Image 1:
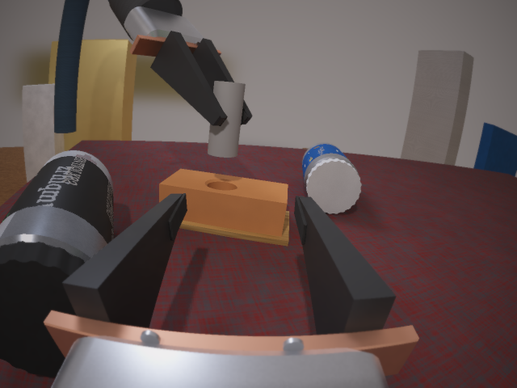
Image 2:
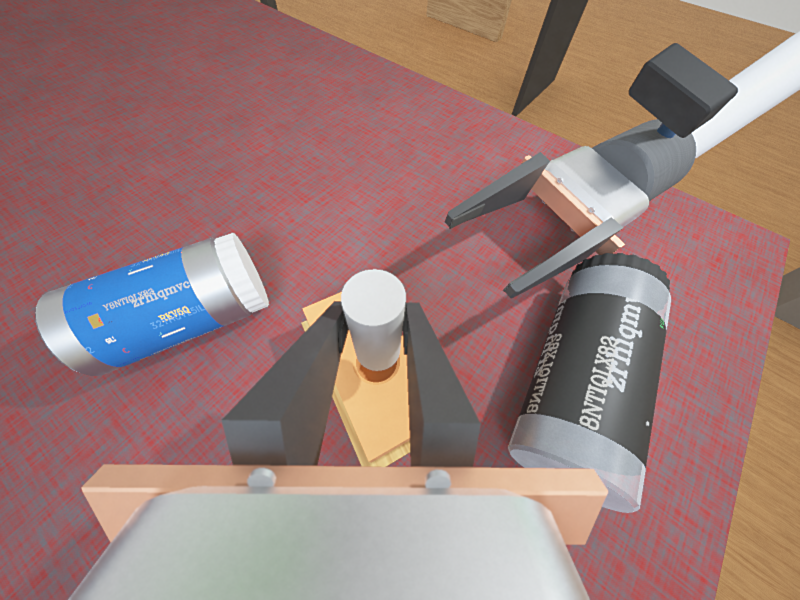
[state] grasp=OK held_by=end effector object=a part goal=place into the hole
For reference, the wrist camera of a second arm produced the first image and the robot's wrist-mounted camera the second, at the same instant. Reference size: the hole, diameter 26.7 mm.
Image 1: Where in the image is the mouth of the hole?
(222, 184)
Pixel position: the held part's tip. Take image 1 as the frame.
(222, 153)
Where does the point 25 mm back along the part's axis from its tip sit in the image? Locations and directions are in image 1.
(225, 124)
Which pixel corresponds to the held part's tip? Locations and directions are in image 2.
(377, 348)
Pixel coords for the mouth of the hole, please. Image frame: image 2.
(376, 360)
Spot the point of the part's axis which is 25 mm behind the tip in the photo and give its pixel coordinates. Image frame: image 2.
(376, 331)
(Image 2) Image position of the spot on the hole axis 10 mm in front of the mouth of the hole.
(375, 355)
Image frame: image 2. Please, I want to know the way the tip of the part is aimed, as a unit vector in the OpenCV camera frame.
[-0.03, 0.48, 0.88]
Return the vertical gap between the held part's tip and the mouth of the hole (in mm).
27.1 mm
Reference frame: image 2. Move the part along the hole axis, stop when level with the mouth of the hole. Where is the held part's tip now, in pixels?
(378, 363)
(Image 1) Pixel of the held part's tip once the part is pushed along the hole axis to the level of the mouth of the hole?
(219, 184)
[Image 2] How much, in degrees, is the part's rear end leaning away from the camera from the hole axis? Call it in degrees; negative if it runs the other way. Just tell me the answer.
0
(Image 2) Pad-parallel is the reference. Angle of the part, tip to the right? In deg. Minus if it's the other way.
0
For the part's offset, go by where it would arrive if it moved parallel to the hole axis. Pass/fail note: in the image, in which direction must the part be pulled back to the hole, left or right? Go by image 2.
Left
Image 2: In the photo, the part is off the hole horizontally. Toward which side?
The right side
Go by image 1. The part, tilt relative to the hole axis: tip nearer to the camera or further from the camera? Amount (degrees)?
0°
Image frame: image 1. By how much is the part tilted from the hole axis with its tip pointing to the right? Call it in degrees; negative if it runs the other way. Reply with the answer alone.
0
